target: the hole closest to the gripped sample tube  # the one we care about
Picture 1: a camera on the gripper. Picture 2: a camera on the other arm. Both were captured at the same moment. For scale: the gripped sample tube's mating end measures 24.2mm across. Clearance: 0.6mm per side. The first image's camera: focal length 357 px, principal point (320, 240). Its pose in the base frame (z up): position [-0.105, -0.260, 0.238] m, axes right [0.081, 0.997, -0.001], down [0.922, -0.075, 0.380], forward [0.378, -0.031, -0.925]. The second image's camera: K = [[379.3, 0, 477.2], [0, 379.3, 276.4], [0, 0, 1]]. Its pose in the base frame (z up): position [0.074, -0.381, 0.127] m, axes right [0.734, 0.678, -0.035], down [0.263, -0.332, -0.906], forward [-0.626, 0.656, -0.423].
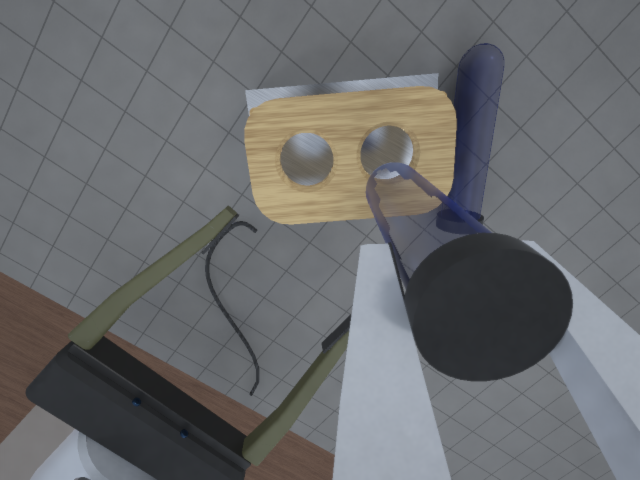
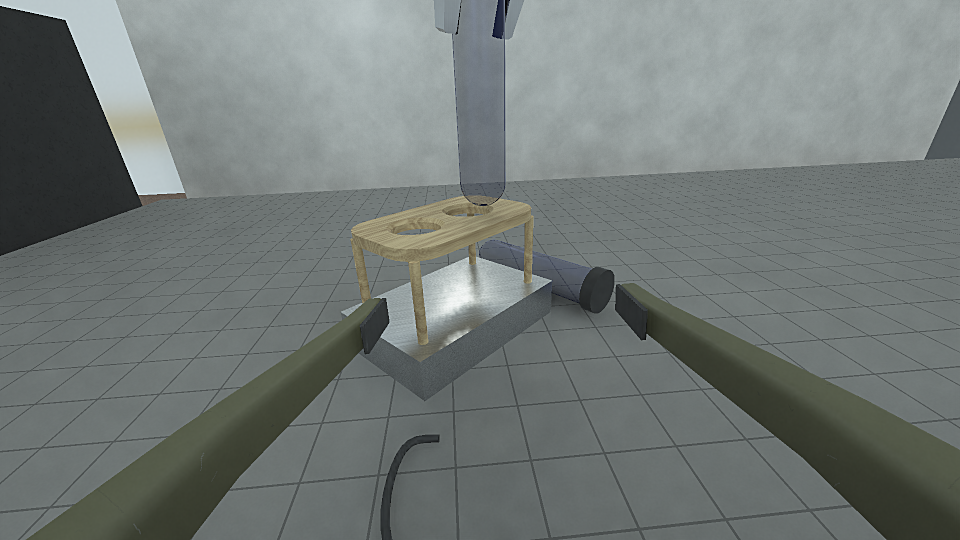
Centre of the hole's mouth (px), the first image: (388, 154)
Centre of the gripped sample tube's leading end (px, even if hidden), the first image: (388, 184)
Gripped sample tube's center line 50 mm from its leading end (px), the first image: (415, 219)
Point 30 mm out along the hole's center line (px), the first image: (402, 167)
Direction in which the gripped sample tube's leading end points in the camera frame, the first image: [0.00, -0.38, 0.93]
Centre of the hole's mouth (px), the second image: (467, 209)
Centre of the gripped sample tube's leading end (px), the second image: (483, 205)
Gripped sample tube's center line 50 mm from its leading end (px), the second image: (480, 103)
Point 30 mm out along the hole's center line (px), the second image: (465, 154)
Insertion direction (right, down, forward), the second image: [0.04, 0.91, 0.42]
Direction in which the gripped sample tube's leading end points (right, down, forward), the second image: [0.04, 0.91, 0.42]
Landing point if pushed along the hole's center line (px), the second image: (483, 213)
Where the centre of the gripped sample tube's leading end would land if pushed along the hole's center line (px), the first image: (387, 182)

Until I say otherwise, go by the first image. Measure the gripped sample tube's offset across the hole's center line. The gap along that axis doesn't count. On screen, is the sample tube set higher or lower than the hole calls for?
lower

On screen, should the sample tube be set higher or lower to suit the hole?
higher
